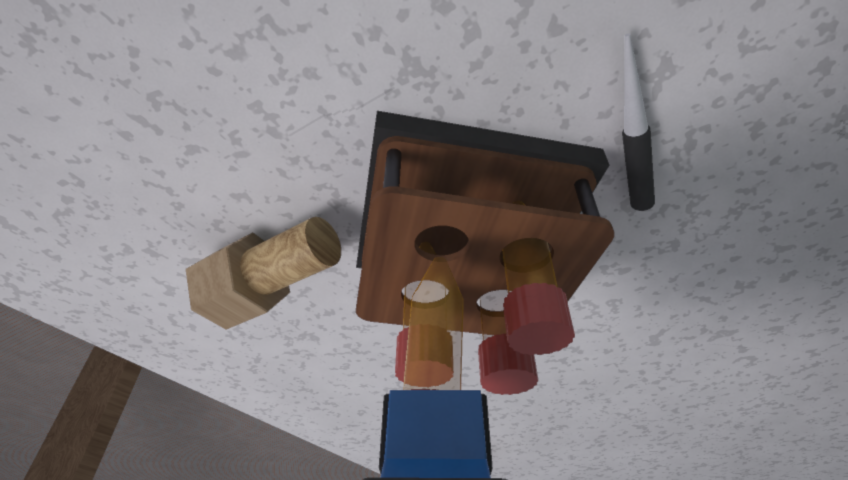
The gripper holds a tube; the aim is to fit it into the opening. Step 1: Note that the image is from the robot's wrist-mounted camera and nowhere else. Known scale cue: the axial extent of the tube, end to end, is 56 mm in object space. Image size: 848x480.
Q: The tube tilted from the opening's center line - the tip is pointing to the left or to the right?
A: right

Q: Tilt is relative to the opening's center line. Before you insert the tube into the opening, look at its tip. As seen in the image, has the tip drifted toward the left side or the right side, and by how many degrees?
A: The right side, 4 degrees

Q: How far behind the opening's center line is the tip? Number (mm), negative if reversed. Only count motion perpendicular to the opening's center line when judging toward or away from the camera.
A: -1

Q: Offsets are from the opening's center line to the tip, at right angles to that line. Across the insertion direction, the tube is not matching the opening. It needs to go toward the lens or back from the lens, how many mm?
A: Back from the lens, 1 mm.

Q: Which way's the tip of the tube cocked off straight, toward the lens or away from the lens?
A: Toward

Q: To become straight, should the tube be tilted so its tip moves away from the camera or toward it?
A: It should be tilted so its tip moves away from the camera.

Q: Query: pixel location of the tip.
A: x=440, y=260

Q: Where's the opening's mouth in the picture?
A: x=441, y=244

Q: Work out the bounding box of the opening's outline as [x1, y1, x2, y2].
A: [414, 225, 469, 261]

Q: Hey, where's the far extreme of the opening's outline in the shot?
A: x=442, y=261

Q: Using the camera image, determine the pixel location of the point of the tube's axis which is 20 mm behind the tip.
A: x=436, y=319

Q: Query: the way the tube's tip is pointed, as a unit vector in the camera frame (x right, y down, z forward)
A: [0.07, -0.82, 0.56]

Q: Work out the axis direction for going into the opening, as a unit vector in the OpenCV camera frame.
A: [0.01, -0.74, 0.67]

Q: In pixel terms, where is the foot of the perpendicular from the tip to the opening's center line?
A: x=442, y=263

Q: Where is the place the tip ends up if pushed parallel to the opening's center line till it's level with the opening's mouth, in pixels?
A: x=439, y=241
